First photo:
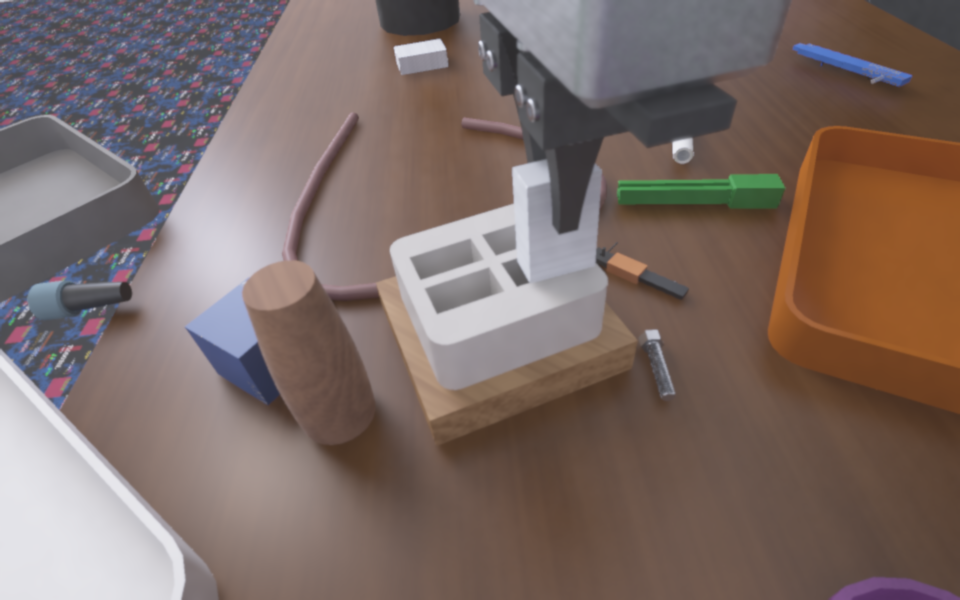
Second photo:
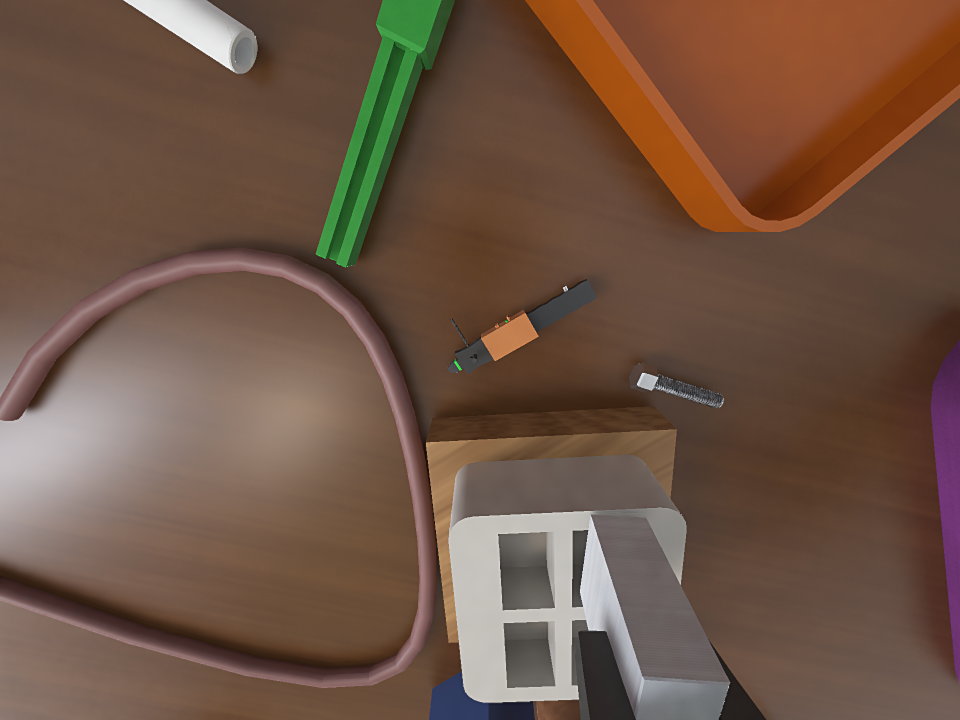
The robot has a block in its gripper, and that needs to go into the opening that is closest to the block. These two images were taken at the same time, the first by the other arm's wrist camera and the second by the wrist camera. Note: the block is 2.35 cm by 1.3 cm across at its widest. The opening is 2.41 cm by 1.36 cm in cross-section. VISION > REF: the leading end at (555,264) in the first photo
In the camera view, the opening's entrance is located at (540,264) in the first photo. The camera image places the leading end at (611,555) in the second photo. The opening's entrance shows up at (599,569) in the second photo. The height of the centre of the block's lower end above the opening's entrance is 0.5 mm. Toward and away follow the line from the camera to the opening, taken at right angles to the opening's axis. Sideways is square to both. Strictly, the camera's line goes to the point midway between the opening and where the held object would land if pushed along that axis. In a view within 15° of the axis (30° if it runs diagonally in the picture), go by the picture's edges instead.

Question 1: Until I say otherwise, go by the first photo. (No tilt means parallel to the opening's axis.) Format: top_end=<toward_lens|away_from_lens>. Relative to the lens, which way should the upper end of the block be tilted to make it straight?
top_end=toward_lens

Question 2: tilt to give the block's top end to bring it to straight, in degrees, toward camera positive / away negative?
+2.0°

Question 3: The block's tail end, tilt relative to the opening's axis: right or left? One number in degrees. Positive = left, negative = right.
1.2

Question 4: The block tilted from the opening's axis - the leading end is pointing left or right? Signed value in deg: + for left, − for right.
-1.2

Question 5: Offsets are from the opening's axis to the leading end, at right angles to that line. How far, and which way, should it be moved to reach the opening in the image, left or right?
5.4 mm left

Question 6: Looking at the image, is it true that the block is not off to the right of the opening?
No

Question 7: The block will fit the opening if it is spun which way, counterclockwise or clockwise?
counterclockwise
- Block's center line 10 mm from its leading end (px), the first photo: (555,241)
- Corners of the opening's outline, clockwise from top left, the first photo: (500,263), (561,243), (580,265), (516,287)
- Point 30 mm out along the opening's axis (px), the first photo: (540,192)
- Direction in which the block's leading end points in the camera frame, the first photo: [0.09, 0.73, 0.68]
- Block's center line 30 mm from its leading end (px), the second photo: (656,685)
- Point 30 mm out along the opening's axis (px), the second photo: (645,701)
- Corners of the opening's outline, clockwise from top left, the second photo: (572,530), (629,528), (624,605), (572,607)
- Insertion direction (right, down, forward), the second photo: [0.01, -0.30, 0.95]
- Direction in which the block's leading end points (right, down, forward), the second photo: [0.05, -0.30, 0.95]
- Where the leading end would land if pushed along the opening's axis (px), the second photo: (610,553)
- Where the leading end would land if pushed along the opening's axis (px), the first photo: (555,264)
